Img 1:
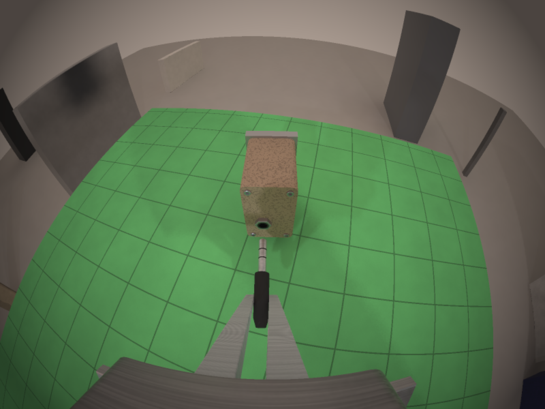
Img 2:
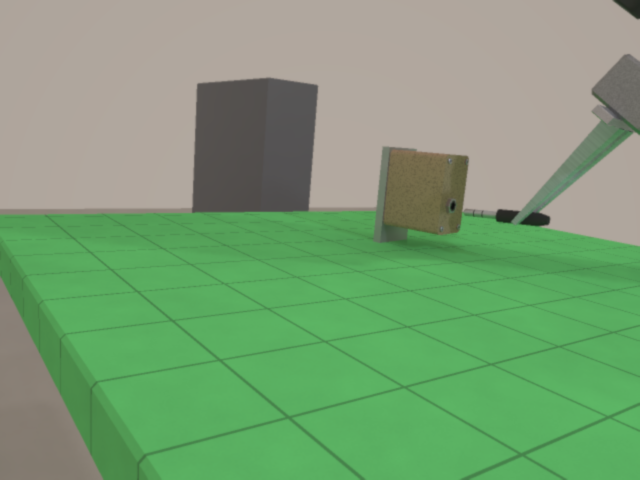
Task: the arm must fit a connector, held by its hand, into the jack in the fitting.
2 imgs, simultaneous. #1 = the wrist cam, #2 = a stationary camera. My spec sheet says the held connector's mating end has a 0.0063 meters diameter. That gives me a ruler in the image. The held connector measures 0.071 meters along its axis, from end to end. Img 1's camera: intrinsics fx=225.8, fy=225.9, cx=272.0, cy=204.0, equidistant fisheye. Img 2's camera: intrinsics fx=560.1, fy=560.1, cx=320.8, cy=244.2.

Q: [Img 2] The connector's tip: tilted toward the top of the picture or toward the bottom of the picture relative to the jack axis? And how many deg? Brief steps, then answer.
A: Tip at (464, 212)
50 mm back along its center line: (522, 217)
If it were straight, that would be at (521, 221)
The difference has a component of 3.4 px toward the top of the picture
At about 1.25 px/mm, that's 3.4 / 1.25 = 2.7 mm
Its tail end leans asin(2.7 / 50) = 3° that way, so its tip points toward the bottom of the picture
So: Down, 3 deg
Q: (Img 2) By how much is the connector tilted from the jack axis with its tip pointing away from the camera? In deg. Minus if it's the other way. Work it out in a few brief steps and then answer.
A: Tip at (464, 212)
50 mm back along its center line: (522, 217)
If it were straight, that would be at (521, 221)
The difference has a component of 0.6 px further from the camera
At about 0.48 px/mm, that's 0.6 / 0.48 = 1.2 mm
Its tail end leans asin(1.2 / 50) = 1° that way, so its tip points nearer to the camera
So: -1
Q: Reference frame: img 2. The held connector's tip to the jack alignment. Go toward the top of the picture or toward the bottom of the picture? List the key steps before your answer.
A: Tip at (464, 212), jack at (452, 206)
Gap along the axis ≈ 11.6 mm
Pushed straight in, it lands at (452, 210)
Its miss has a component of 4.1 px toward the bottom of the picture
Scale that way ≈ 1.15 px/mm
Offset = 4.1 / 1.15 = 3.6 mm
So: Up
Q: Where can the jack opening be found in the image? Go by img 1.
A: (263, 225)
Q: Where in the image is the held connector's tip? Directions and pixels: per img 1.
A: (262, 240)
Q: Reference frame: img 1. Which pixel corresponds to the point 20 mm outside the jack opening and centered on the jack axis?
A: (261, 247)
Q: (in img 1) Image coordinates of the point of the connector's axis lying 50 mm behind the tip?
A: (261, 299)
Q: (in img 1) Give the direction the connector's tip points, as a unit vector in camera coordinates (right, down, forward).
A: [0.00, -0.76, 0.65]
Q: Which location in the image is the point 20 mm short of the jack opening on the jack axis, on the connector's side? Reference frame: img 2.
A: (474, 209)
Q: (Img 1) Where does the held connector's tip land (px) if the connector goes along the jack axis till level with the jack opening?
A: (263, 227)
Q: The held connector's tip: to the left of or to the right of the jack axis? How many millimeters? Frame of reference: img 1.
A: Right, 0.6 mm
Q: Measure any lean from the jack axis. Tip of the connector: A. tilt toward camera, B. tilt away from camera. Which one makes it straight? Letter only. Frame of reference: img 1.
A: A
